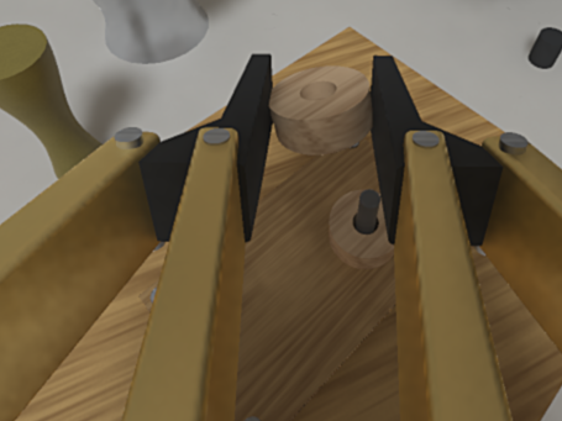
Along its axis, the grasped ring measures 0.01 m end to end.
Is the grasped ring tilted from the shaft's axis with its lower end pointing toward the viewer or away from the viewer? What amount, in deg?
toward, 17°
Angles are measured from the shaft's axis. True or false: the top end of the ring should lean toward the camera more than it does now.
True
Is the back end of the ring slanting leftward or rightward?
It slants leftward.
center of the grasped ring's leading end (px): (324, 124)
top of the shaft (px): (370, 197)
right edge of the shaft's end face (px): (378, 198)
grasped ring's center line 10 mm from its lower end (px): (318, 91)
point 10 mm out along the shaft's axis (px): (373, 181)
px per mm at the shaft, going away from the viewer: 2.8
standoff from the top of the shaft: 37 mm
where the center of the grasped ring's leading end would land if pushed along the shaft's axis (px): (323, 193)
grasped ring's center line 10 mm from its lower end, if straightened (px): (325, 99)
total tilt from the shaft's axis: 21°
